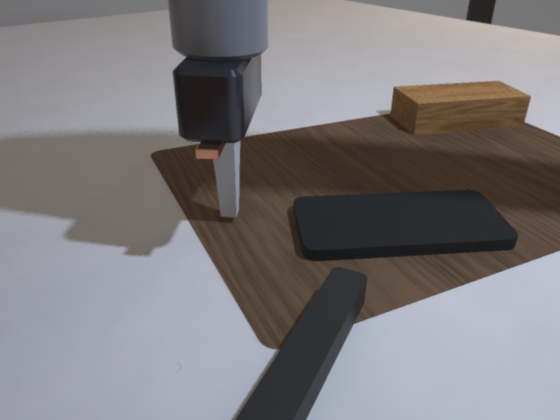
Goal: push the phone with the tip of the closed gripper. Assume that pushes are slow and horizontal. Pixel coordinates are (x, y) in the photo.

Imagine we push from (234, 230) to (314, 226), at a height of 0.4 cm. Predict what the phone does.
It slides along with almost no turn.
